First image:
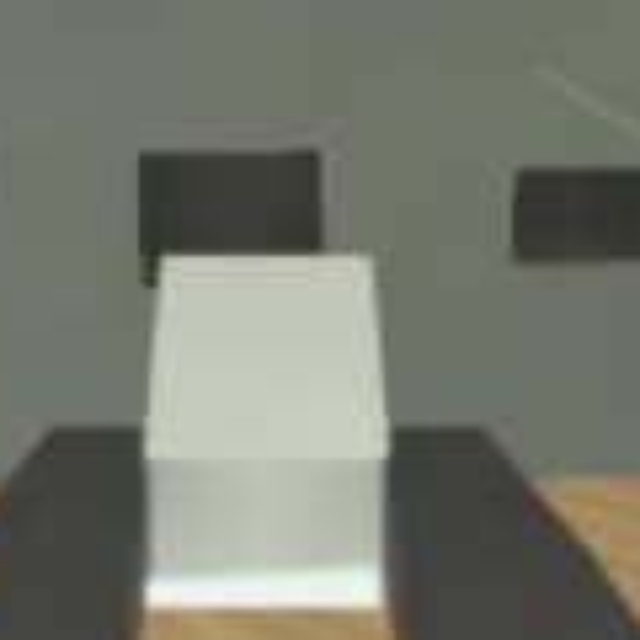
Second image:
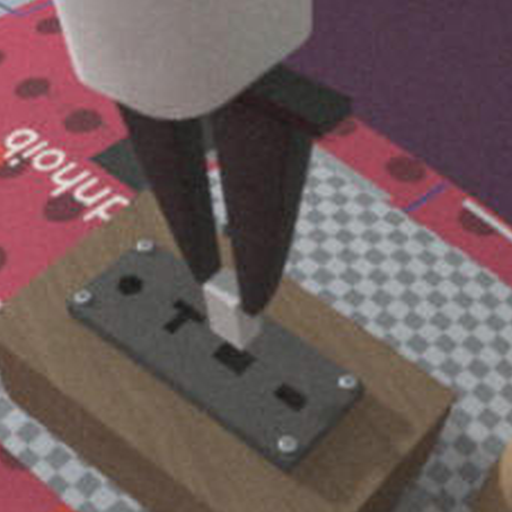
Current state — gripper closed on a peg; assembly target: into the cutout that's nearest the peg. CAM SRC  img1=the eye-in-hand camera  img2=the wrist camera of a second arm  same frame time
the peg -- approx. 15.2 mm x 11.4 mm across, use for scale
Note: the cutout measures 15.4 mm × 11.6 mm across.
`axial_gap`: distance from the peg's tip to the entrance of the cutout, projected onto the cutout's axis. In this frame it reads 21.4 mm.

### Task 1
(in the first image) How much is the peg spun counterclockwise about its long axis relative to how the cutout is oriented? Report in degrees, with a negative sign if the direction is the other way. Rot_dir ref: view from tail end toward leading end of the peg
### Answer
0

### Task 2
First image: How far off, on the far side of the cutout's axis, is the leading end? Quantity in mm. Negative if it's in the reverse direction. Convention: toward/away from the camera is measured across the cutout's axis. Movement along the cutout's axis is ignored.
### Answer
+1.6

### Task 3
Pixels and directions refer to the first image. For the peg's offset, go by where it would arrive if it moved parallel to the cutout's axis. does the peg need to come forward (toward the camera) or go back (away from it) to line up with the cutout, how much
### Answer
forward, 1.6 mm

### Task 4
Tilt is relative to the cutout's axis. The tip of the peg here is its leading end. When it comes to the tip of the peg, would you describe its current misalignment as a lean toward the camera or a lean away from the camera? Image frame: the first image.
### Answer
Toward

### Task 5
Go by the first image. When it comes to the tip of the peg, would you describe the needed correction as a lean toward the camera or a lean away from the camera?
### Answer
Away

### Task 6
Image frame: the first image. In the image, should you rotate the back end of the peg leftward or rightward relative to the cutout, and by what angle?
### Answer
Rightward, 2°

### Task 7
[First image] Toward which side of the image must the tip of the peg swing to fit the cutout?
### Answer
Left
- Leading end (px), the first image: x=266, y=323
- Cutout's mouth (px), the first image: x=233, y=219
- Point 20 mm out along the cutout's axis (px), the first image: x=236, y=298
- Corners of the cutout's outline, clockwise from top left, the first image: x=137, y=151, x=327, y=150, x=326, y=285, x=140, y=287
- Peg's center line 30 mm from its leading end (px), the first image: x=266, y=532
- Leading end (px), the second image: x=236, y=330
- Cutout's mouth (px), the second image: x=234, y=356
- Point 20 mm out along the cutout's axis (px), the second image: x=234, y=327
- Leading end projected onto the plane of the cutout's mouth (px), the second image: x=235, y=361
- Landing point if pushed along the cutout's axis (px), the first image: x=259, y=236
